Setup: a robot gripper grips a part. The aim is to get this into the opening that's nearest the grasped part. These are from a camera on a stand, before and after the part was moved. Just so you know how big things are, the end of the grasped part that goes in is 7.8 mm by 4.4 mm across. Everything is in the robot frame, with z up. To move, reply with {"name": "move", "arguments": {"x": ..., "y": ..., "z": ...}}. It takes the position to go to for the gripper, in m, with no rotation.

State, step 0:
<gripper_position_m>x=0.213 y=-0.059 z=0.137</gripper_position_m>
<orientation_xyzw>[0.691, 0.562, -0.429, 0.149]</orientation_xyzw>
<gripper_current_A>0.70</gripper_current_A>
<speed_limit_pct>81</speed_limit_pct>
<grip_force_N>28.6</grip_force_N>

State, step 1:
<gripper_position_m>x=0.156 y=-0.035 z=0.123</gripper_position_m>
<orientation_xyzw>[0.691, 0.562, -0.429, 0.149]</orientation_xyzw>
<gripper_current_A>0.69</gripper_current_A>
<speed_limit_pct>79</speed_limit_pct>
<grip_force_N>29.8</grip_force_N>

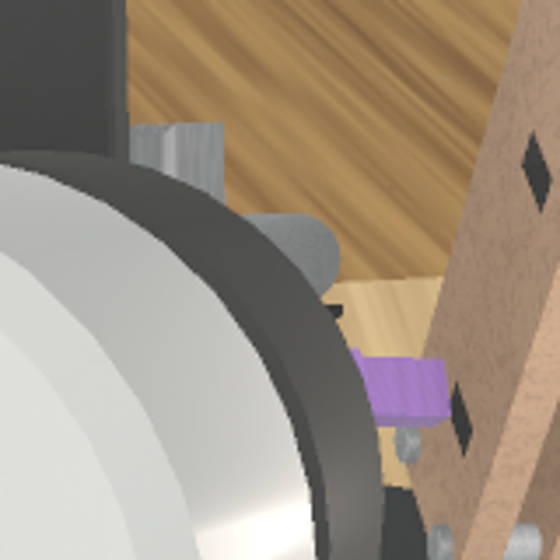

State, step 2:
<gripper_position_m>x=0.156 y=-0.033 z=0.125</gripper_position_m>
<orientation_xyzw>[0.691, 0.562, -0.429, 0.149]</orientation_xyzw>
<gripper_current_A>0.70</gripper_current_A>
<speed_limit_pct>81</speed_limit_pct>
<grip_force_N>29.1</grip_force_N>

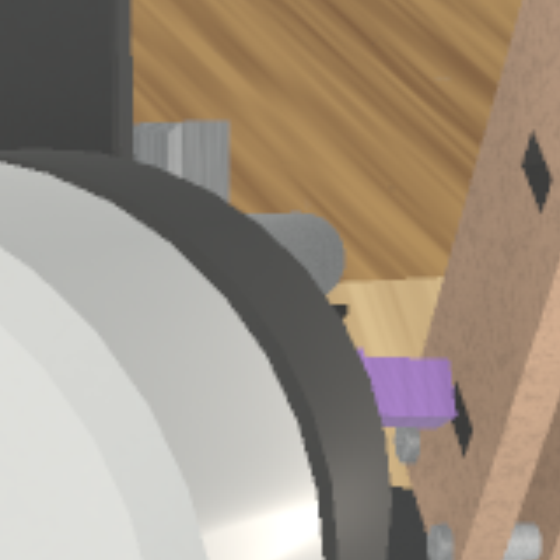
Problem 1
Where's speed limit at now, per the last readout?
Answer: 81%
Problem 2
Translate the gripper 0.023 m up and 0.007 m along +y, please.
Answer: {"name": "move", "arguments": {"x": 0.156, "y": -0.026, "z": 0.148}}
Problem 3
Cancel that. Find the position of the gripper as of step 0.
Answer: x=0.213 y=-0.059 z=0.137
